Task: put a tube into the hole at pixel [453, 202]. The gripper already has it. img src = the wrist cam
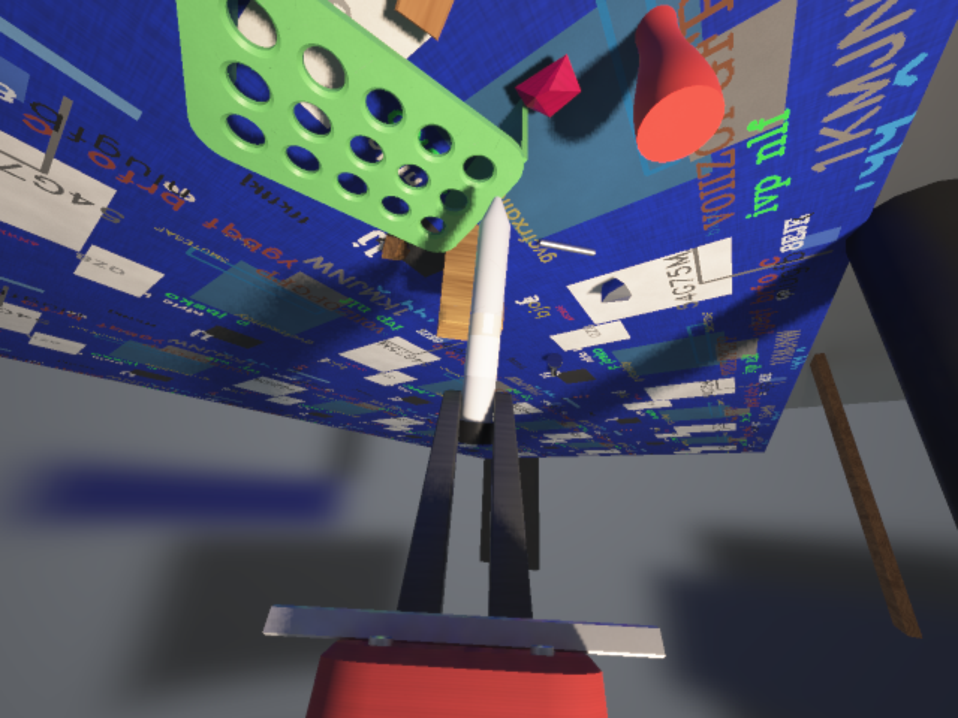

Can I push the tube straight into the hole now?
Not yet. Swing the tube's rear end 18.6° closer to the camera, pivoting on its tip. Move the tube 18.6 mm left and 26.1 mm farther from the camera. Then guide it straight in.

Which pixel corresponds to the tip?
(497, 198)

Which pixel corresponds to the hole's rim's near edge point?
(453, 191)

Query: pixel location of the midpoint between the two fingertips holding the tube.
(477, 394)

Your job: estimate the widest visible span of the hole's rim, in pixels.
29

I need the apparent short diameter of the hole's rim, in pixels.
22

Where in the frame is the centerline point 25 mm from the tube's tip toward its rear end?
(491, 262)

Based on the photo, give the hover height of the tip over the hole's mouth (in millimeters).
22.5

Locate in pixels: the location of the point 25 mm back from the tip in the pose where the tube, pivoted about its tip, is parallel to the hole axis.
(495, 251)

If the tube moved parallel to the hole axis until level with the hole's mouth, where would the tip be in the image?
(499, 157)
